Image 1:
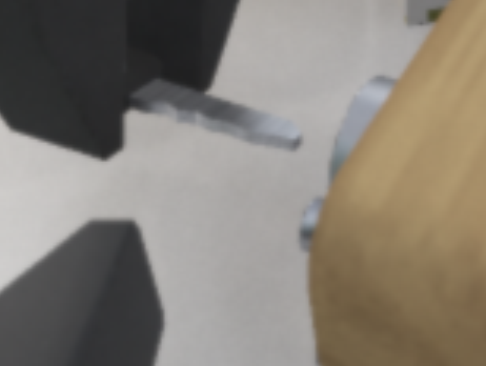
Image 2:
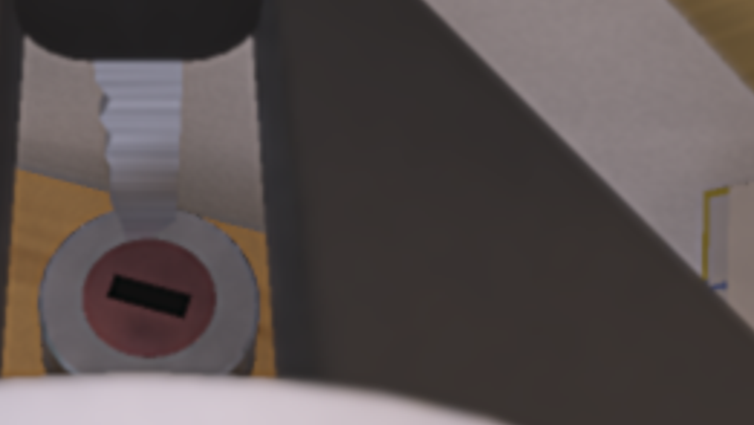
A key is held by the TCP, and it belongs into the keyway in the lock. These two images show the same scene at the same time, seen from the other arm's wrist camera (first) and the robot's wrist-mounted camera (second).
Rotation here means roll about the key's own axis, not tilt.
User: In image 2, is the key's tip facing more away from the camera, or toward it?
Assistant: away
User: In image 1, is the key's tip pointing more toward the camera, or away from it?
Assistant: toward
